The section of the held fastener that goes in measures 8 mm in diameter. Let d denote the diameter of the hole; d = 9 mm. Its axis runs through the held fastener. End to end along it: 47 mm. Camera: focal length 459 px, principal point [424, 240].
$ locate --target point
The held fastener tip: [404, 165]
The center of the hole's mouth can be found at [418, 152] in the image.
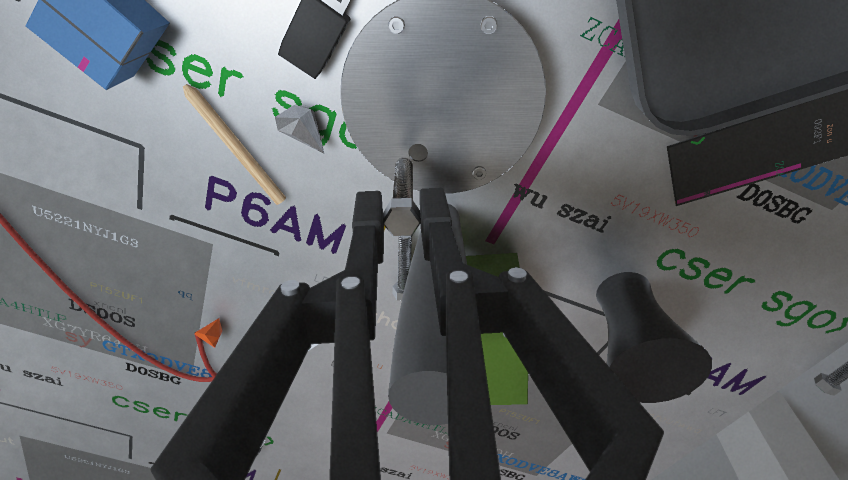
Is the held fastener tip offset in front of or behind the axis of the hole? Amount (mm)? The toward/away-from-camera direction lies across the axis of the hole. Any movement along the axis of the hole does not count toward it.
behind, 2 mm

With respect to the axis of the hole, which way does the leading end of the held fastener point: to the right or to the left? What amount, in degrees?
left, 4°
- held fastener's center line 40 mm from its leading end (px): [402, 212]
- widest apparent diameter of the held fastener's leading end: 17 px
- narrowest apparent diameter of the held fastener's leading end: 16 px
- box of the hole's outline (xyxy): [408, 143, 427, 161]
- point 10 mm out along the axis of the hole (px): [416, 162]
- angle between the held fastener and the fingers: 5°
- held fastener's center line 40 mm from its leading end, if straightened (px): [393, 212]
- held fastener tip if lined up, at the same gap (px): [416, 164]
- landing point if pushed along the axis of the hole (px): [406, 153]
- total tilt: 5°
